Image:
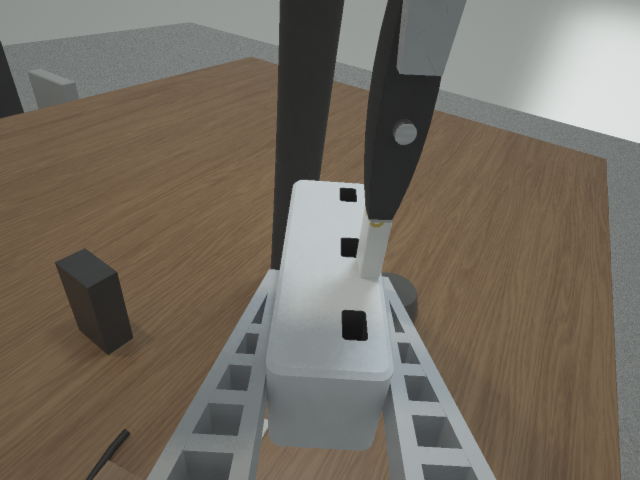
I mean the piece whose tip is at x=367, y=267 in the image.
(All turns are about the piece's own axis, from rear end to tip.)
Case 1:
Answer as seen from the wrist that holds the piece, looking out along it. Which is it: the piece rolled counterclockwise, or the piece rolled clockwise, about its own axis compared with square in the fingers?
counterclockwise
